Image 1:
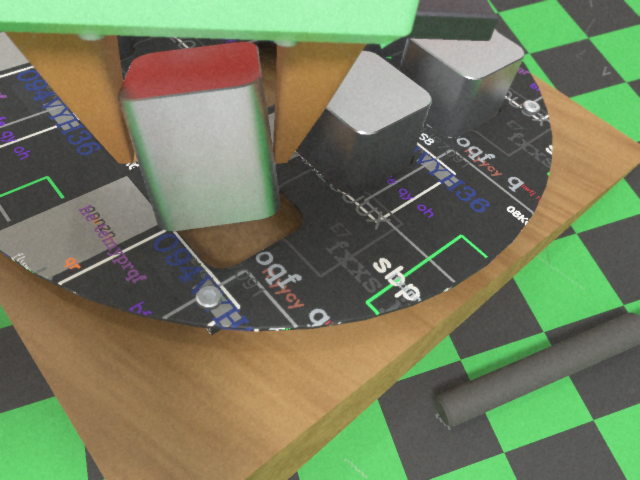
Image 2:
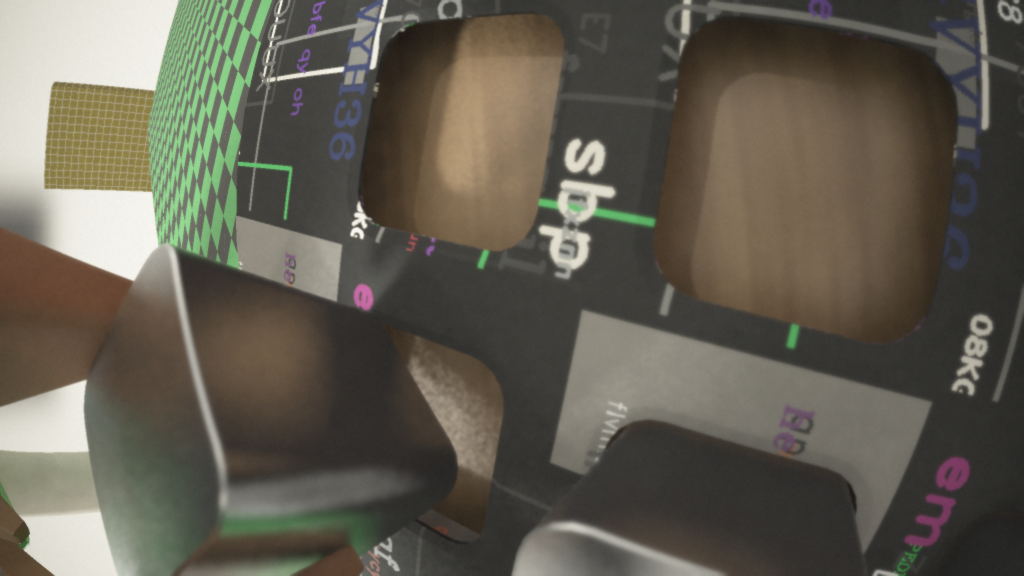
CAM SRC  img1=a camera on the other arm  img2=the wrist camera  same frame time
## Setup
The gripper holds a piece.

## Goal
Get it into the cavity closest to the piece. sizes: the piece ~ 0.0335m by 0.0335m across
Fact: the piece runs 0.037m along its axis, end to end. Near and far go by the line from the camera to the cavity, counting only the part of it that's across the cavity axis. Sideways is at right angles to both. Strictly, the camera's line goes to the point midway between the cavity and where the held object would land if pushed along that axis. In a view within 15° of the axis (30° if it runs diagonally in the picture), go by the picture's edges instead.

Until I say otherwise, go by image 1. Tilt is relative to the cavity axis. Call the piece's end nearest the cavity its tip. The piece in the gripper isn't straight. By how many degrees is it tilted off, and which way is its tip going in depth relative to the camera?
16°, tip toward the camera
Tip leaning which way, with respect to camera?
Toward the camera.
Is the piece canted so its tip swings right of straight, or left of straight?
Right
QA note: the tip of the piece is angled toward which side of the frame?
Right
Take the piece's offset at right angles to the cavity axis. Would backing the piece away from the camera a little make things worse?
No
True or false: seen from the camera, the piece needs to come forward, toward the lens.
False
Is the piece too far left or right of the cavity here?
left
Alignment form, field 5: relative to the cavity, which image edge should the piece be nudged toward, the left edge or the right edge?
Right edge
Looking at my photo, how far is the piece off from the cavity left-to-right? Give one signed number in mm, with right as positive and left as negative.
-3.3 mm
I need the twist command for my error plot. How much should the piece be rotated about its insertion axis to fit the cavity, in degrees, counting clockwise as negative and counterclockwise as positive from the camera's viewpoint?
34°
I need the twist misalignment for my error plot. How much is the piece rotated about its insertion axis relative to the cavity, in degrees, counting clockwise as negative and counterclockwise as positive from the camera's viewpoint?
-34°
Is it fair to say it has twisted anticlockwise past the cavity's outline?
No
